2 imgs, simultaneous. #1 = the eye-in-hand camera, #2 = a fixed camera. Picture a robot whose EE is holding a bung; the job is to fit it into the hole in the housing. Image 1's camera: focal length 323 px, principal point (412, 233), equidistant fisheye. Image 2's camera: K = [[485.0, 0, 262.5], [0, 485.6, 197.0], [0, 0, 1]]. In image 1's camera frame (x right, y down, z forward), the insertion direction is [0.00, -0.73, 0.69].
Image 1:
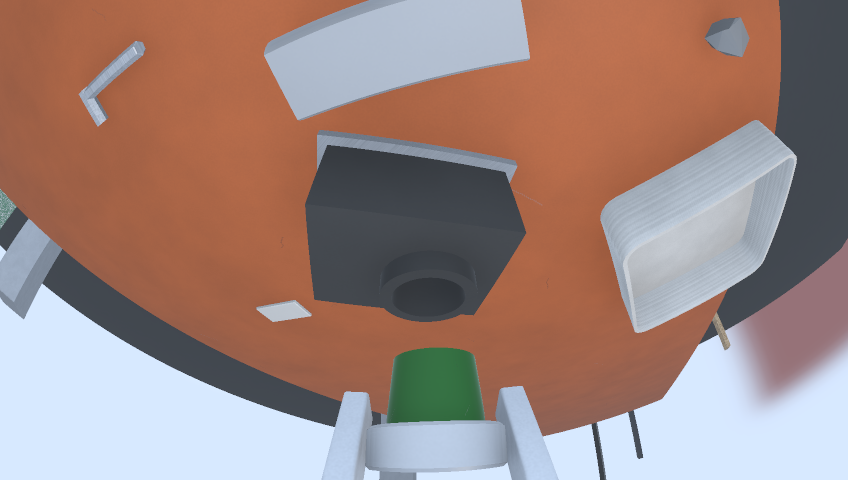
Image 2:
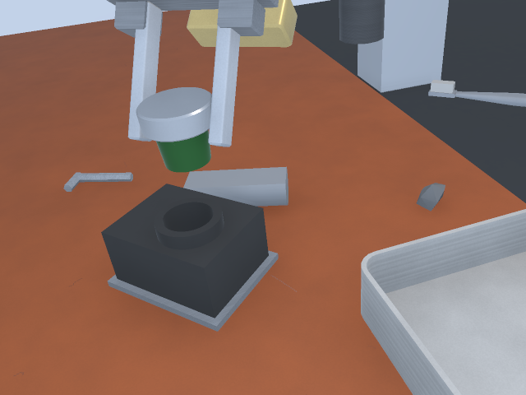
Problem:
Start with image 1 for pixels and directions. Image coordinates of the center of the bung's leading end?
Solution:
(434, 361)

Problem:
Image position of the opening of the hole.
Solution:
(428, 299)

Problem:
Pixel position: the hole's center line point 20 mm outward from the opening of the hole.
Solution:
(430, 348)

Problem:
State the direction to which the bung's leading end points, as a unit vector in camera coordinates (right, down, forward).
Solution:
[0.00, -0.76, 0.65]

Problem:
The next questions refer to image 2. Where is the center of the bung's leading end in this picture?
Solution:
(188, 160)

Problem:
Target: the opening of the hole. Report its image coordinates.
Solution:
(188, 216)

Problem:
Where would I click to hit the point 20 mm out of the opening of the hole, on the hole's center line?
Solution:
(181, 184)

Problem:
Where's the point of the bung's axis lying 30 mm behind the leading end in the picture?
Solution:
(175, 107)

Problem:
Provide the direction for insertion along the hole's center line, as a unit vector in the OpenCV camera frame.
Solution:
[0.10, 0.84, 0.53]

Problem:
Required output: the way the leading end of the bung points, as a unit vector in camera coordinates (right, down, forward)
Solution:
[0.12, 0.81, 0.57]

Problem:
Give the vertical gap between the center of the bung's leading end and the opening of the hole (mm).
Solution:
28.9 mm

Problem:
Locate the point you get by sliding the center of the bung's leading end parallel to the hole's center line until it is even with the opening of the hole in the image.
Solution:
(197, 205)

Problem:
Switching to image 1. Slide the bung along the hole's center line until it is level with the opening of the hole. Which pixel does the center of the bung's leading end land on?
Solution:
(431, 283)

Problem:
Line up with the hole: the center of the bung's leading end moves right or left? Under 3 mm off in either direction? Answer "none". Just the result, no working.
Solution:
none

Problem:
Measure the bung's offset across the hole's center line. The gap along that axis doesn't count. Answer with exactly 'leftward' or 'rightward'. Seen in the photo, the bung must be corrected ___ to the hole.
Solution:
leftward

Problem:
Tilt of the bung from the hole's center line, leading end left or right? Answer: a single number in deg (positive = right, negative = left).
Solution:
0

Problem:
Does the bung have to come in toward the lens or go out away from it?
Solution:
out

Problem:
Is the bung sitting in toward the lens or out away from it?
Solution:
in

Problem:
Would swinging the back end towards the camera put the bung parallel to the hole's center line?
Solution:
yes

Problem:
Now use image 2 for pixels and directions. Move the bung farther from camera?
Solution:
No

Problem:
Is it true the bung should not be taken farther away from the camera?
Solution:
Yes
